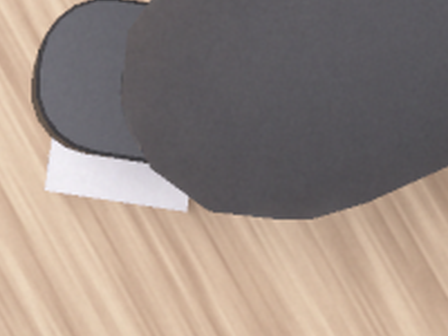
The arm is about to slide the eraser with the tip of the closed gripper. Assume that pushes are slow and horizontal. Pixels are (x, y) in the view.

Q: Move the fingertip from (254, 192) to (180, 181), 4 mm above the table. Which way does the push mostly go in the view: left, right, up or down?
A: left

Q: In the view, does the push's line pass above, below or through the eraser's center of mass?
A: Through it

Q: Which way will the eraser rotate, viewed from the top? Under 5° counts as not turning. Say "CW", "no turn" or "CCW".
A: no turn
